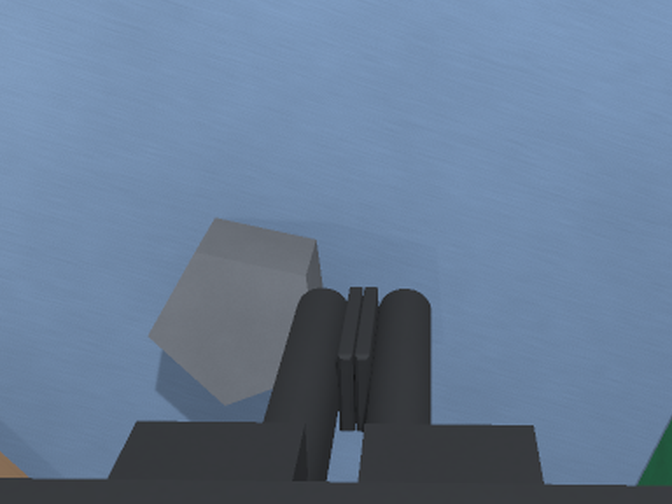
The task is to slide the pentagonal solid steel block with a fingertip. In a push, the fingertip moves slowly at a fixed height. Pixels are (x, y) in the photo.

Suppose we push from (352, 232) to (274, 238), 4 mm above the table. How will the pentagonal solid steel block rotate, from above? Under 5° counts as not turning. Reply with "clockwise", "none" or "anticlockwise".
anticlockwise
